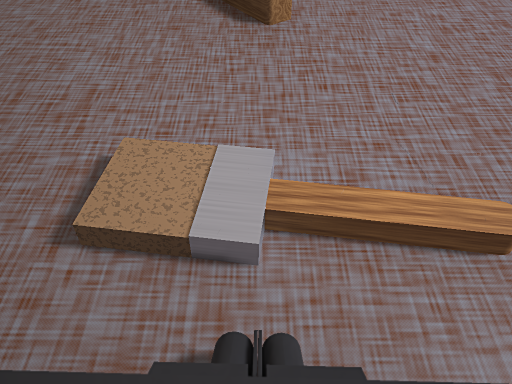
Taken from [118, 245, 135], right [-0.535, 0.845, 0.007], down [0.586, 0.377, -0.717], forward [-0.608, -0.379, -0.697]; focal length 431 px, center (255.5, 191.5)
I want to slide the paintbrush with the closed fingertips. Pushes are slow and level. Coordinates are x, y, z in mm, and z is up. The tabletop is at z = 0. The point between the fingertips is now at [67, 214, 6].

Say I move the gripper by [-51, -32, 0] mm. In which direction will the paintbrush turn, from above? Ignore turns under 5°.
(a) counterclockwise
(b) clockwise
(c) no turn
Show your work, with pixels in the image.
The push goes from [257, 354] to [257, 211].
In the image, it goes mostly up.
The center of mass is at [255, 201].
The push's line passes through the center of mass.
Pushing up, through the center of mass, slides it with almost no turn.
Answer: c

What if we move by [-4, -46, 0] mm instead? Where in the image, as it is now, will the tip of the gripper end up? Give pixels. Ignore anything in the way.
[154, 276]
